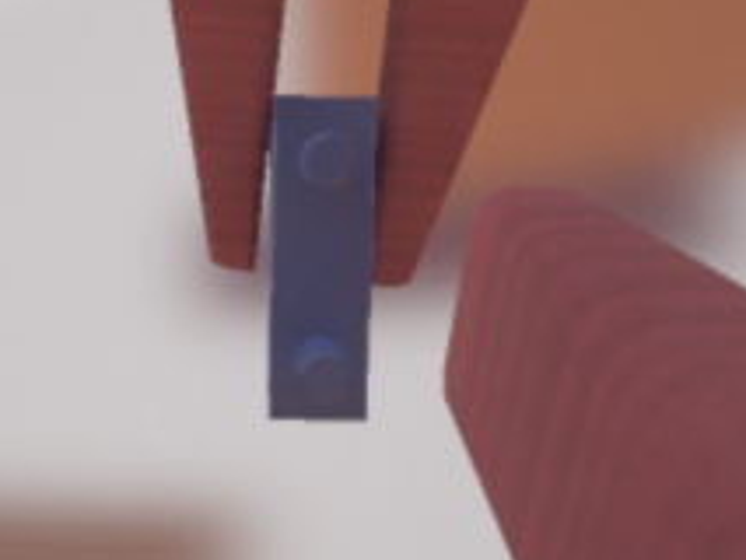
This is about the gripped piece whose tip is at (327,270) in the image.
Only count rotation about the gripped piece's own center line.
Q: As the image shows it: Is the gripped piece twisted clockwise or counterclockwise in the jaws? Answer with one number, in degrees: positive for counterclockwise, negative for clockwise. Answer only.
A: 6
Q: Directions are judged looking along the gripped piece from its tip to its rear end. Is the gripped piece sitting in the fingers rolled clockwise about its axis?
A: No
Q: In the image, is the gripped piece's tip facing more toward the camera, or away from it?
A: Toward
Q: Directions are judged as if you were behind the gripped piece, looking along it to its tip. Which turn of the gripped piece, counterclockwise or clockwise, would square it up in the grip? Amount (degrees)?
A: Counterclockwise, 6°
